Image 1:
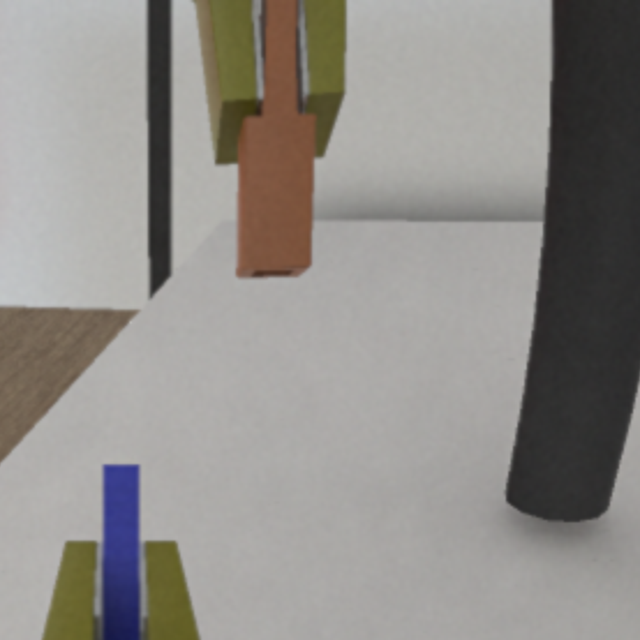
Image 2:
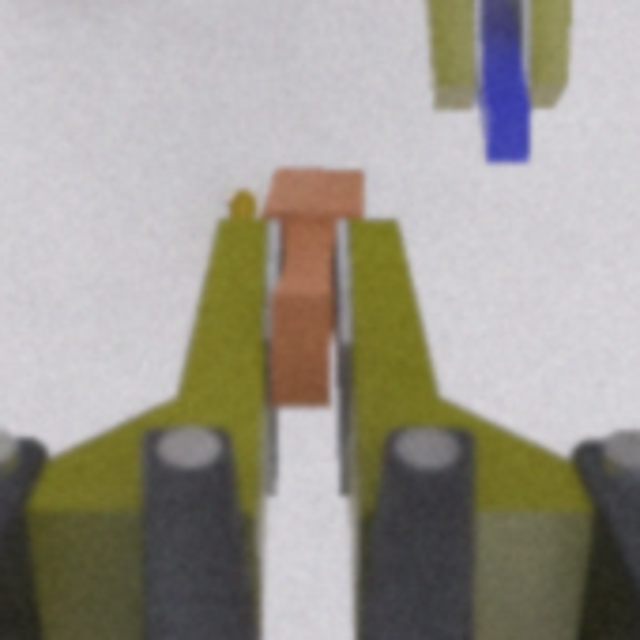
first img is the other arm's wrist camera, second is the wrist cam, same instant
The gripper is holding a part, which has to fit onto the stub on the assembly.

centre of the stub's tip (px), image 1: x=121, y=469
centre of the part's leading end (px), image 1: x=272, y=273
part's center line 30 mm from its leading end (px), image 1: x=277, y=61
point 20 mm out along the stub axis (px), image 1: x=121, y=345
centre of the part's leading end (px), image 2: x=318, y=221
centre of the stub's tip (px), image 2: x=508, y=137
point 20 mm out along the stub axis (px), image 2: x=521, y=213
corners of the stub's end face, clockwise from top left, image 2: x=487, y=110, x=531, y=109, x=529, y=163, x=486, y=164
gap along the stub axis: 30 mm
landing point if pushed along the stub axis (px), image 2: x=326, y=107
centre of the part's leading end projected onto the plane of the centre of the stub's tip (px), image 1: x=274, y=462

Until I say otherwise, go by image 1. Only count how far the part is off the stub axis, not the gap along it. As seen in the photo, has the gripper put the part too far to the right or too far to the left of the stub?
It has put it too far to the right.

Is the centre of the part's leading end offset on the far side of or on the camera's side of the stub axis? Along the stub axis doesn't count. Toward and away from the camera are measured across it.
camera's side

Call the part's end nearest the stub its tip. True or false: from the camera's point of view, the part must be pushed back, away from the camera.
True

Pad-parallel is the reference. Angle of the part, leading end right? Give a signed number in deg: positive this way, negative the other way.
-2

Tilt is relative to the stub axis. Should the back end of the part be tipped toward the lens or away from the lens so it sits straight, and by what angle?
Away from the lens, 16°

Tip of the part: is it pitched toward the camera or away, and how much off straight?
Away, 16°

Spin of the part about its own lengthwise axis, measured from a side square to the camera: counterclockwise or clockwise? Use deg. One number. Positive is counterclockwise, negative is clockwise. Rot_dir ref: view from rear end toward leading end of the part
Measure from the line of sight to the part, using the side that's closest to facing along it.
7
